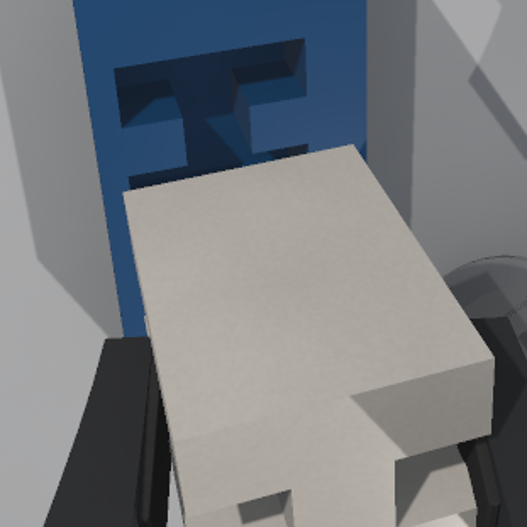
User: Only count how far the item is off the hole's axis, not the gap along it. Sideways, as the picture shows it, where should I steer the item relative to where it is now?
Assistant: Further right
